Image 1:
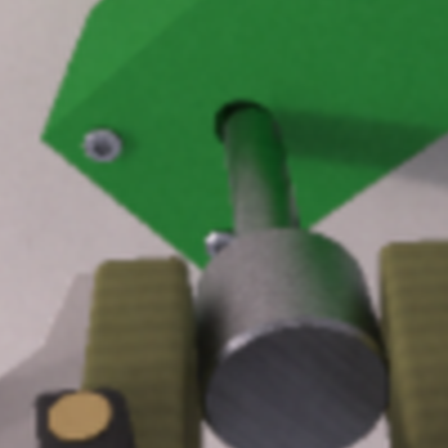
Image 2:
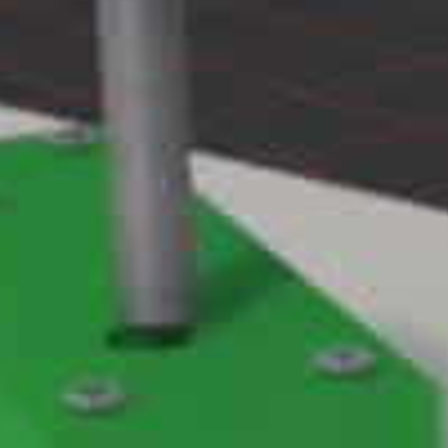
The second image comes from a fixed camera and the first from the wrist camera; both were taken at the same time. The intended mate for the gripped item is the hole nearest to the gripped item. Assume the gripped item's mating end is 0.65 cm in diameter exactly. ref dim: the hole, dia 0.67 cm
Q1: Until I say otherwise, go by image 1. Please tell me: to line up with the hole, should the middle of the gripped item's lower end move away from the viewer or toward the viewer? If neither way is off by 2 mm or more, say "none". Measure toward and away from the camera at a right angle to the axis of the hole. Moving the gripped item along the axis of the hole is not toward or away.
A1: none
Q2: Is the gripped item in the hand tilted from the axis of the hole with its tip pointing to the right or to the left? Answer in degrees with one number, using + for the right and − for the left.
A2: -7
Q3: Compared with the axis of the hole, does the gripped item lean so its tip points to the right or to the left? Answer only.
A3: left
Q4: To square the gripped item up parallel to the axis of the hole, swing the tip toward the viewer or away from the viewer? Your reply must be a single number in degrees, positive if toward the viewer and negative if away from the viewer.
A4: 6
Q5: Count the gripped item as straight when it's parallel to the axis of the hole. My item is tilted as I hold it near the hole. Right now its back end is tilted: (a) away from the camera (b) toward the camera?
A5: b
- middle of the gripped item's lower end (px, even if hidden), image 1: [251, 131]
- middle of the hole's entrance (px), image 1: [243, 125]
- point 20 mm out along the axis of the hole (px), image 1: [229, 234]
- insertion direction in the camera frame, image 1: [-0.01, -0.67, 0.74]
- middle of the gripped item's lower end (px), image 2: [157, 325]
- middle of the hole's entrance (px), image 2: [148, 336]
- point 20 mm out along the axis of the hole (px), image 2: [143, 90]
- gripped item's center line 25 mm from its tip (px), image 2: [140, 6]
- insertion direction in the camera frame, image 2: [0.07, 0.94, 0.34]
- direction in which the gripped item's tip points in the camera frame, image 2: [0.08, 0.98, 0.18]
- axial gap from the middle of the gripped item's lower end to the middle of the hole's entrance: 0.0006 m
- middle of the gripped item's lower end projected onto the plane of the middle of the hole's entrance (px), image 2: [157, 333]
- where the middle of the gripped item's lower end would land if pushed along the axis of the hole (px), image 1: [251, 128]
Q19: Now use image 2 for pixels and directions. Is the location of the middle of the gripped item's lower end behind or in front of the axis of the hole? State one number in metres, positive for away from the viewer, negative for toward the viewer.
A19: 0.0007
